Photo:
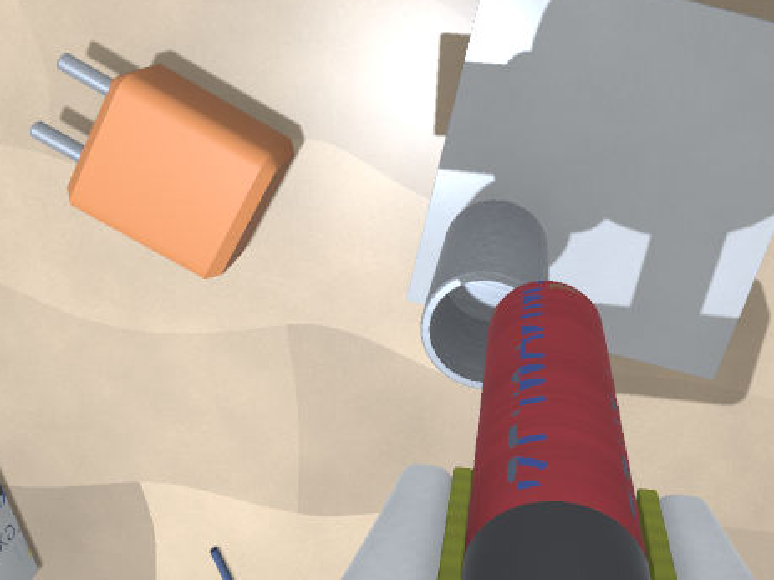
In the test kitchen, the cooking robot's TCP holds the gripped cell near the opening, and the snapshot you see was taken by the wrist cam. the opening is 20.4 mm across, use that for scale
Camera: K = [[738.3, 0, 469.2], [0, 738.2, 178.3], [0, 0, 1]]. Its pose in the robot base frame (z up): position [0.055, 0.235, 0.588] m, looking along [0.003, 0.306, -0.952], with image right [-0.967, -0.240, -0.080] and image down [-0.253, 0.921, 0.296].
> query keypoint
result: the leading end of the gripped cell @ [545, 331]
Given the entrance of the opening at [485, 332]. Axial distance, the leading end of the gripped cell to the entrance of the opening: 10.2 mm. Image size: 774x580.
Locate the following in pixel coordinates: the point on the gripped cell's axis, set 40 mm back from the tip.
[552, 510]

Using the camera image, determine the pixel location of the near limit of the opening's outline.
[487, 280]

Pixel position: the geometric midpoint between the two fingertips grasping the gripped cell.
[550, 511]

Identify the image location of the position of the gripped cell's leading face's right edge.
[602, 334]

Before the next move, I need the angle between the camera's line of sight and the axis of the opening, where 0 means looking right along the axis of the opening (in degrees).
29°

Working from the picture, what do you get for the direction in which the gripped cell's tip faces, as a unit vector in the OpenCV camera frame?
[0.08, -0.30, 0.95]

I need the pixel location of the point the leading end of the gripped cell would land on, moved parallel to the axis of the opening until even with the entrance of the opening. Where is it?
[544, 302]

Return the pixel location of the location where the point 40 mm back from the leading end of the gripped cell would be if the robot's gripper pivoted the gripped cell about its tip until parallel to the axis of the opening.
[552, 510]

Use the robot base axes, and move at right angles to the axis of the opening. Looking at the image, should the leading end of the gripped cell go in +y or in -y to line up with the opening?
+y

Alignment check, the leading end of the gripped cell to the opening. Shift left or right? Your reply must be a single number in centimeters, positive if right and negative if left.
-1.02

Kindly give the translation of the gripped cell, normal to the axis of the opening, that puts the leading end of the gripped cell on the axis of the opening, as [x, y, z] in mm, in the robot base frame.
[8.5, 8.7, 0.0]

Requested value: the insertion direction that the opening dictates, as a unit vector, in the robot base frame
[0.00, 0.00, -1.00]

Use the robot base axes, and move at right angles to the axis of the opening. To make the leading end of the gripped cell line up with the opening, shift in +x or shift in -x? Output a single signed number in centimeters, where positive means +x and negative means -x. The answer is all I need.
0.85

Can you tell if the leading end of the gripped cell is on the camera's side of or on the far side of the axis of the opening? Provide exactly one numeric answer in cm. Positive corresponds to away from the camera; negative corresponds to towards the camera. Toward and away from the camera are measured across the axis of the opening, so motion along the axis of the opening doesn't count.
-0.66

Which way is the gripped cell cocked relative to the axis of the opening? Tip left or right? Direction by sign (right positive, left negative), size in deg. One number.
0
